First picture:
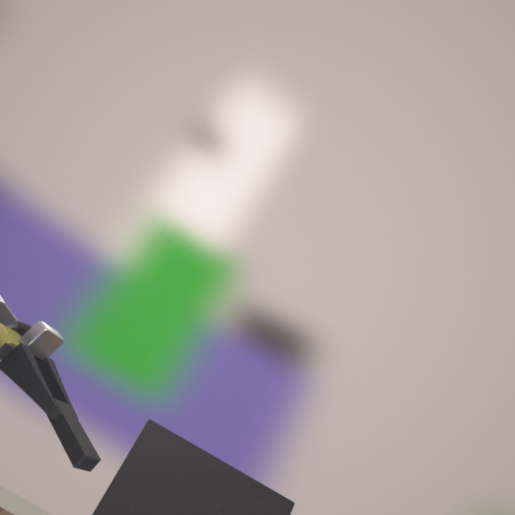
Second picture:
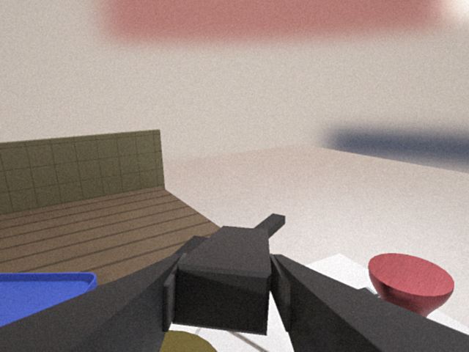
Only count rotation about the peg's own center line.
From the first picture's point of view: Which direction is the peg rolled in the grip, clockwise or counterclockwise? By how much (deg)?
Counterclockwise, 4.0°

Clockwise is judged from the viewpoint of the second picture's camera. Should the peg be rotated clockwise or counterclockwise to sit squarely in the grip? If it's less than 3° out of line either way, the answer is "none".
Counterclockwise

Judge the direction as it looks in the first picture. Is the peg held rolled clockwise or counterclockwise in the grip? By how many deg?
Counterclockwise, 4.0°
